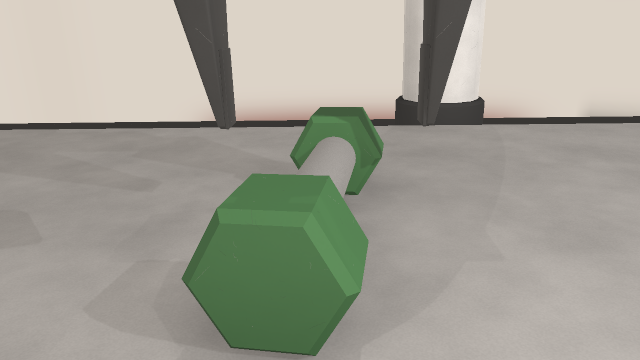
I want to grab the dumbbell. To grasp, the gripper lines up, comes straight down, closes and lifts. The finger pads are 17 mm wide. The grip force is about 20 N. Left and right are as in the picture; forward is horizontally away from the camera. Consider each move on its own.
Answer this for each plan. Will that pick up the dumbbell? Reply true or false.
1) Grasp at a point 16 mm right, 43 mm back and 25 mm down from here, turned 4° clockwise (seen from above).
true
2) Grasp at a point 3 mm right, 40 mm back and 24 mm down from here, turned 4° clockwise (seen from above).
true
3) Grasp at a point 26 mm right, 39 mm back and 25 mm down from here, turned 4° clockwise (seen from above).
true
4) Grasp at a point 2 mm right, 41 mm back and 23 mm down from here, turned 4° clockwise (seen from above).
true
